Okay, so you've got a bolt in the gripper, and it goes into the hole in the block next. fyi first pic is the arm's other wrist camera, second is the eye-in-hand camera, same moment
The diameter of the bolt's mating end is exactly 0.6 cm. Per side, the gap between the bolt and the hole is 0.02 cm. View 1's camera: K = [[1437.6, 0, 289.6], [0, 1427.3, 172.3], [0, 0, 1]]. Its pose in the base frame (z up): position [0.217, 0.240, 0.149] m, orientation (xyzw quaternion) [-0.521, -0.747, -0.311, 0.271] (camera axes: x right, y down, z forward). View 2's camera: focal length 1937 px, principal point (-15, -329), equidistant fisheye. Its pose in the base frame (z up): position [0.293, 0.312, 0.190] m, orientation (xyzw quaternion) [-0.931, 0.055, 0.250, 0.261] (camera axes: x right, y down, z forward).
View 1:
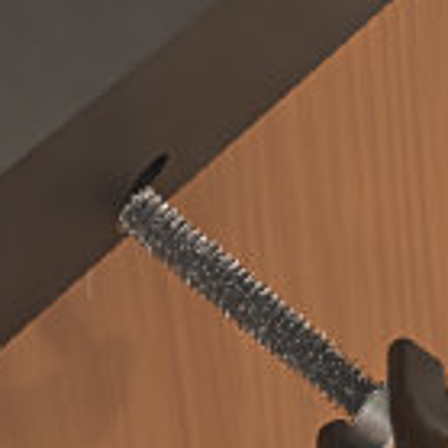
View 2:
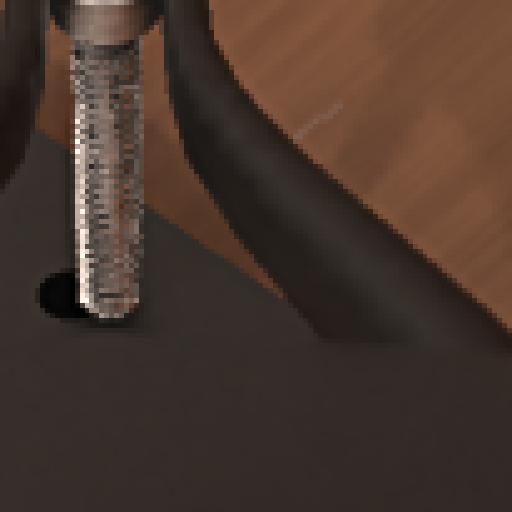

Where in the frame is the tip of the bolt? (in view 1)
(132, 206)

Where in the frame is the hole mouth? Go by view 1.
(148, 175)

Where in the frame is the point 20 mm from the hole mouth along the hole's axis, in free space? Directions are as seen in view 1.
(281, 288)

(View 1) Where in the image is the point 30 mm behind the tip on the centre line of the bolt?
(336, 376)

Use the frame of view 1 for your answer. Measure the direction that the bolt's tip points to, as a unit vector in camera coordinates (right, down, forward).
[-0.76, -0.62, 0.16]

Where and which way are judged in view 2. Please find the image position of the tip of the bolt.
(110, 296)

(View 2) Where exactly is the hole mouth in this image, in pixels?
(70, 295)

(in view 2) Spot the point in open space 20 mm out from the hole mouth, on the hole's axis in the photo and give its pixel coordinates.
(67, 144)

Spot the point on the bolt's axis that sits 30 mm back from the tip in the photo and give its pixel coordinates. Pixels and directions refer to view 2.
(106, 52)

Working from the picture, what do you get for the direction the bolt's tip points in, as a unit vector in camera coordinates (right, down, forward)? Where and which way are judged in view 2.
[0.05, 0.88, 0.48]

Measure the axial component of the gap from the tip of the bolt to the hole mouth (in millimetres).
1 mm

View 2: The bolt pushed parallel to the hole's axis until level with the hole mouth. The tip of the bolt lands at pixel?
(110, 302)

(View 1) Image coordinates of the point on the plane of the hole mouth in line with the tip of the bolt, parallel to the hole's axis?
(126, 201)

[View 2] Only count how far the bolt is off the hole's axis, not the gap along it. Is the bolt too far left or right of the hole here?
right

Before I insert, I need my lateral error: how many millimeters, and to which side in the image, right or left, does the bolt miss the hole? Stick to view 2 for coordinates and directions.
4 mm, right

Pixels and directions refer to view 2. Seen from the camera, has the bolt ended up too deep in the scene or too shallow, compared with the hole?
Too shallow

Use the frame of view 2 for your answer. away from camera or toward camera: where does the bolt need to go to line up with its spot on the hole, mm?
away from camera, 1 mm
